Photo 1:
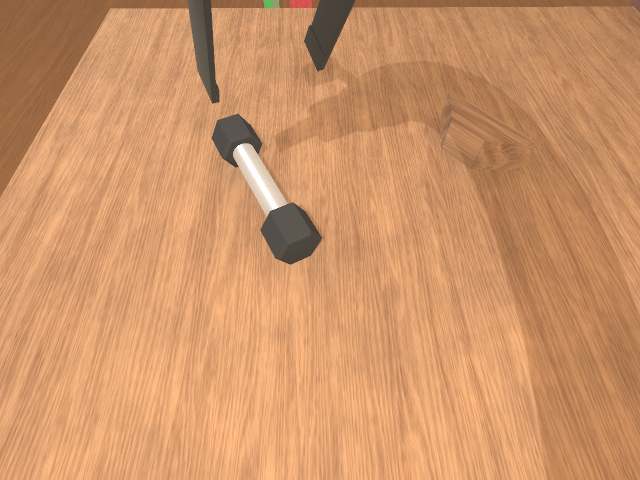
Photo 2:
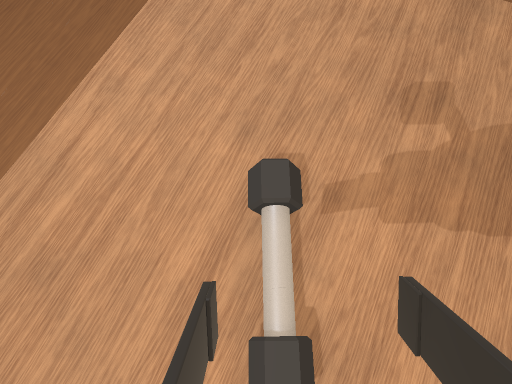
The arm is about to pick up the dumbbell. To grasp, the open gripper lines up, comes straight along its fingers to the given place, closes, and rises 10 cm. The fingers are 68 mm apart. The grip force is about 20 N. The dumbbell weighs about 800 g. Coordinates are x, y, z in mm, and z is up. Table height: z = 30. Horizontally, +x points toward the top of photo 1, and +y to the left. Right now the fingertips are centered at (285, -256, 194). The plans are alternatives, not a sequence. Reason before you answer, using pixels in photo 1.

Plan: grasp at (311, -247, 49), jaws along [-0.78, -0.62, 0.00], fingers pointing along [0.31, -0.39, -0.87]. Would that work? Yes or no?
Open fingertips: (255, 170) and (294, 210)
Their height above the table: 19 mm
Way in: a finger hits the dumbbell at (272, 211).
Answer: No

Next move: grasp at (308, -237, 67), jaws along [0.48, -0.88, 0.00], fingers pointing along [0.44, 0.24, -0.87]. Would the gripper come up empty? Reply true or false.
Open fingertips: (227, 192) and (292, 167)
Their height above the table: 37 mm
Way in: clear.
The fingers overlap it by 1 mm from their tips.
They meet a corner or a slope.
That's too steep for friction to hold.
Answer: true

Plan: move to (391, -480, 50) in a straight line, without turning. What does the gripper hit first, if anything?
Path of the gripper's tip: (263, 70) to (484, 136)
Height above the table: 164 mm to 20 mm
After 236 mm, a finger hits the trapezoidal block at (489, 128).
Answer: The trapezoidal block

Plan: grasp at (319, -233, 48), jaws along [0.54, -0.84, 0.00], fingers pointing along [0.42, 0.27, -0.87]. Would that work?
Open fingertips: (230, 197) and (289, 170)
Their height above the table: 18 mm
Way in: clear.
The fingers overlap it by 23 mm from their tips.
Width at the pads: 25 mm
Once gripped, the pads press on it about 5° from head-on.
Weight: about 800 g
Center of mass: (261, 183)
The pads can hold that.
Answer: Yes

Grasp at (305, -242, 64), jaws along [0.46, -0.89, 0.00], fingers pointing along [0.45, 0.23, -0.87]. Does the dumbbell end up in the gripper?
Open fingertips: (233, 196) and (298, 172)
Their height above the table: 34 mm
Way in: clear.
The fingers overlap it by 5 mm from their tips.
They meet a corner or a slope.
That's too steep for friction to hold.
Answer: No.
